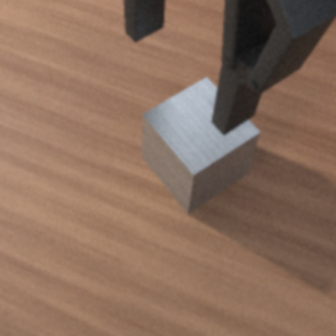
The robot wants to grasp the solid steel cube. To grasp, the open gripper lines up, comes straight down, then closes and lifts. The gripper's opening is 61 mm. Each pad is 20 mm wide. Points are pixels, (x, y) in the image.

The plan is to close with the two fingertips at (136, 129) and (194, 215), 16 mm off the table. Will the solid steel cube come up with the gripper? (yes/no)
yes
